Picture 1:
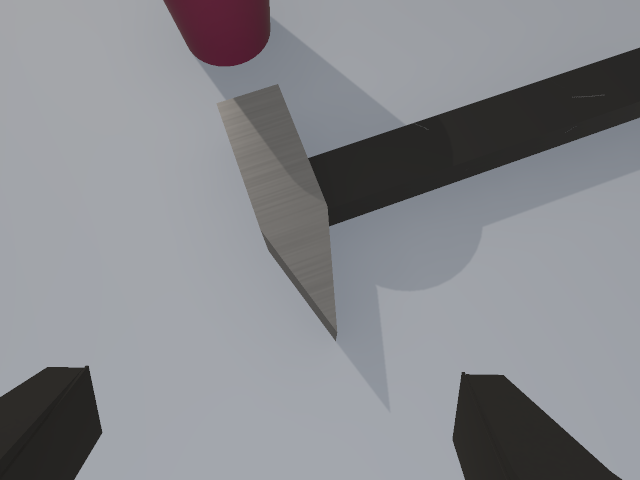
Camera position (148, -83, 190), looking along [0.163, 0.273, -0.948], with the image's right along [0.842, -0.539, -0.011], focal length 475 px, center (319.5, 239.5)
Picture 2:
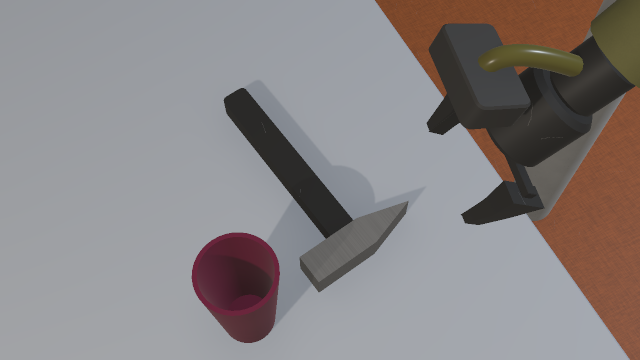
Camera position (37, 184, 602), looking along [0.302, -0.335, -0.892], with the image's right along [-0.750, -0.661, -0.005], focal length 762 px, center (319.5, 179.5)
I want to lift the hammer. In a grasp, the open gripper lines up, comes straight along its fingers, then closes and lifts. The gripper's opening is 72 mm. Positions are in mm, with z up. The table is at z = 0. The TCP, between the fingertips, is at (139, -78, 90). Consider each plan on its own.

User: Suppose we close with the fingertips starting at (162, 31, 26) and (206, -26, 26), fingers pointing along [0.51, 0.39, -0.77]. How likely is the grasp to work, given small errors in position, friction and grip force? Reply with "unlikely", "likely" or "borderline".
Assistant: unlikely

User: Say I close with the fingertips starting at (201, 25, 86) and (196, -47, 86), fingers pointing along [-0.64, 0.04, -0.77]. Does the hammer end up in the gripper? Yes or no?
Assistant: No

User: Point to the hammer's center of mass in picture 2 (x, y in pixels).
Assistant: (343, 238)

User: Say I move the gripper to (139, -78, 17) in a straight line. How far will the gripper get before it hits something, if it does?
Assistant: All the way
